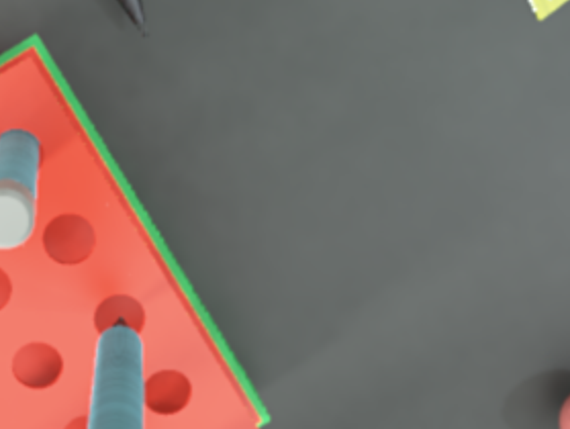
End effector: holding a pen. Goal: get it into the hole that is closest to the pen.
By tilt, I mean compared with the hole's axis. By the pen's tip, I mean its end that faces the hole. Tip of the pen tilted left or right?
Right
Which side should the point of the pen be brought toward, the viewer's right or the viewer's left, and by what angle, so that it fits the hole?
The viewer's left, 5°
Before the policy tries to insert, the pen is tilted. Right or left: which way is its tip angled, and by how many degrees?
Right, 5 degrees
